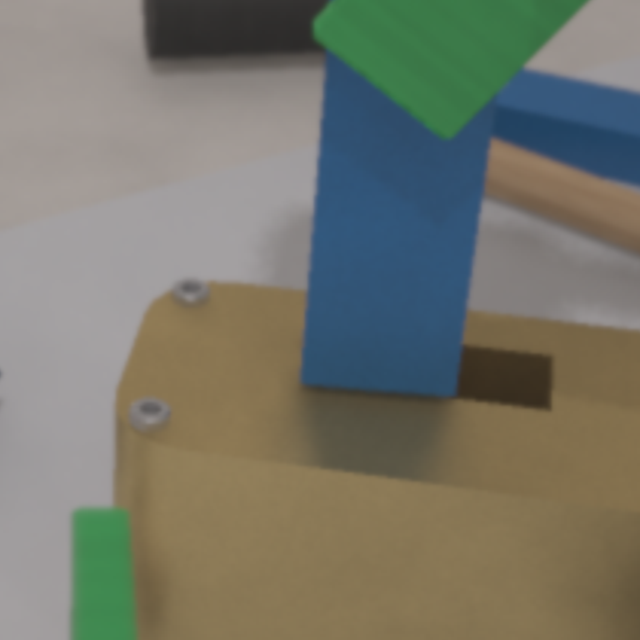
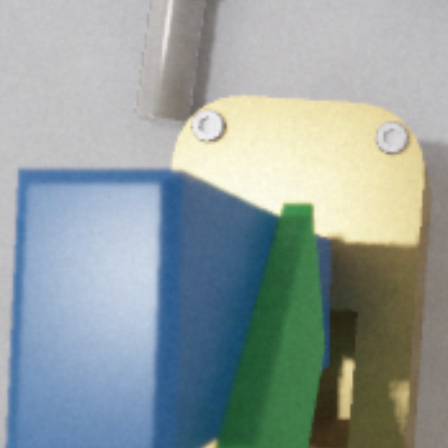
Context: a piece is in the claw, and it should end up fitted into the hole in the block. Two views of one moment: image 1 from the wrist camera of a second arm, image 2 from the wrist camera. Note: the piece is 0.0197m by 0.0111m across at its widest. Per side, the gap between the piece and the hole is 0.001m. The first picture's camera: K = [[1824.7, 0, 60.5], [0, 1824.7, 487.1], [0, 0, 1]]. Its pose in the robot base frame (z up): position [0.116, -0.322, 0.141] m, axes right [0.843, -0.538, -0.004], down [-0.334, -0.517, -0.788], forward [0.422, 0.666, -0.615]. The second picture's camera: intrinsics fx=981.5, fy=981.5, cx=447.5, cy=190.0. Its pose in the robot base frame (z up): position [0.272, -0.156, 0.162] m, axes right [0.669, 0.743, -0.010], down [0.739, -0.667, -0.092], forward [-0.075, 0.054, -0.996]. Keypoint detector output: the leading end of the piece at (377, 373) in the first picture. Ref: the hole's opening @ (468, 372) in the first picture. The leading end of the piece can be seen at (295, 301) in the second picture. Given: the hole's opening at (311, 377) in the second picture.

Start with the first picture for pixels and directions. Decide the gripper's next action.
Twist the piece 4° clockwise, as seen from its rear end. Move the piece 11.7 mm right and 3.4 mm away from the camera. Then slide it straight in.
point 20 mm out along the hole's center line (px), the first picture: (489, 239)
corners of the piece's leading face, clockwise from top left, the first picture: (312, 350), (444, 360), (444, 397), (308, 386)
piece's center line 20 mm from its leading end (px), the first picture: (391, 238)
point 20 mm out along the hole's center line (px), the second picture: (290, 391)
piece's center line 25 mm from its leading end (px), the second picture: (268, 303)
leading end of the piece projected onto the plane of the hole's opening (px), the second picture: (296, 301)
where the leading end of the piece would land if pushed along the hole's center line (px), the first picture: (376, 375)
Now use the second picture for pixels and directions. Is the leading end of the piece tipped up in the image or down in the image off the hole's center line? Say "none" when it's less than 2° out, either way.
none
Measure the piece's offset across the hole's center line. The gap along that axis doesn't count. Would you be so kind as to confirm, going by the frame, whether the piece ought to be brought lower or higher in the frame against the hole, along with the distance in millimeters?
Lower, 11.9 mm
